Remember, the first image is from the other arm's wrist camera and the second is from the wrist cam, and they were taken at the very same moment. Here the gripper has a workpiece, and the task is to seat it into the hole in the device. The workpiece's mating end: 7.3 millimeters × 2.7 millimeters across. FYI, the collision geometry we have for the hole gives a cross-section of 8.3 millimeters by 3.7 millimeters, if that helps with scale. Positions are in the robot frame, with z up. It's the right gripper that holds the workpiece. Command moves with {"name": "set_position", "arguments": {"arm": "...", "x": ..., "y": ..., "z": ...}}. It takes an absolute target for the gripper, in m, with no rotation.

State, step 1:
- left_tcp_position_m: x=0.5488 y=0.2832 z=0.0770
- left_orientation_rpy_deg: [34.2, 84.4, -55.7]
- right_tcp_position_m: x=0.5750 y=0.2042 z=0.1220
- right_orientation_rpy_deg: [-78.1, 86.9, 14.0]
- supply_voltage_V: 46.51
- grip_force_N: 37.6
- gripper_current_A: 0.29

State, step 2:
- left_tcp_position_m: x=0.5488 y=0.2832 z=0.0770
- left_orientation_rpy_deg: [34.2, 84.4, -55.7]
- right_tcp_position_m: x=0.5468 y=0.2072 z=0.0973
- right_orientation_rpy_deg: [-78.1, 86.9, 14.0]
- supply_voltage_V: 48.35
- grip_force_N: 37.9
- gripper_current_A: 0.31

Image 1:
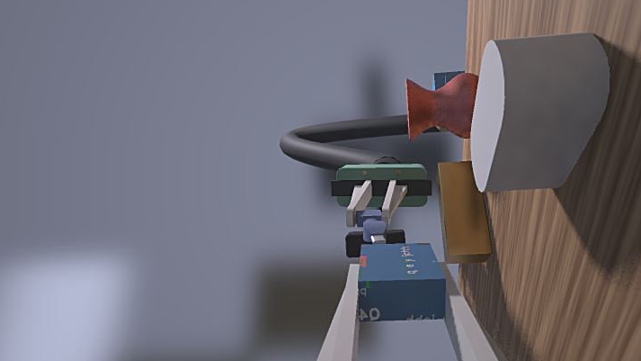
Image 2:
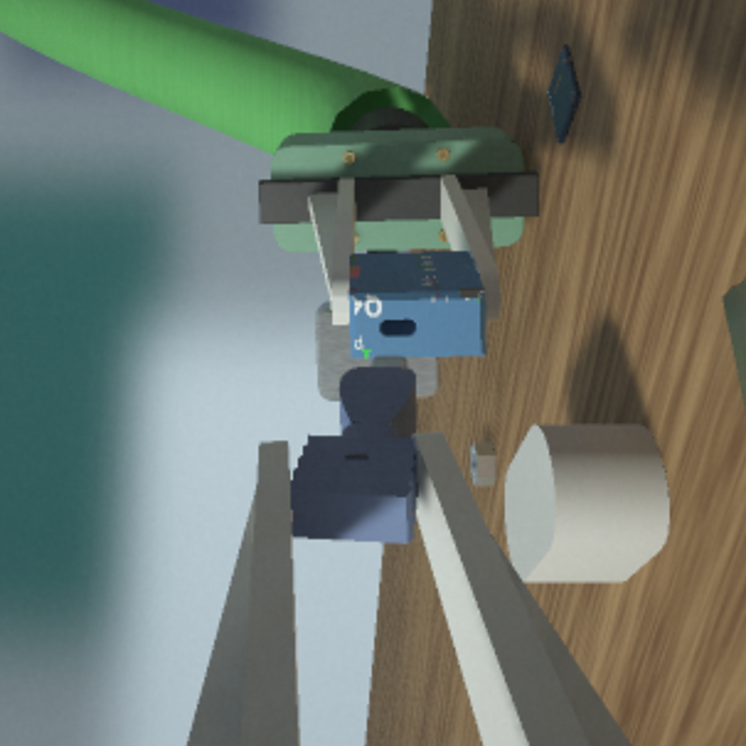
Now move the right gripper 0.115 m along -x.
{"name": "set_position", "arguments": {"arm": "right", "x": 0.4318, "y": 0.2072, "z": 0.0973}}

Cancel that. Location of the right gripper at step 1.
x=0.5750 y=0.2042 z=0.1220

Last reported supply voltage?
48.35 V

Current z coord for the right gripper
0.0973
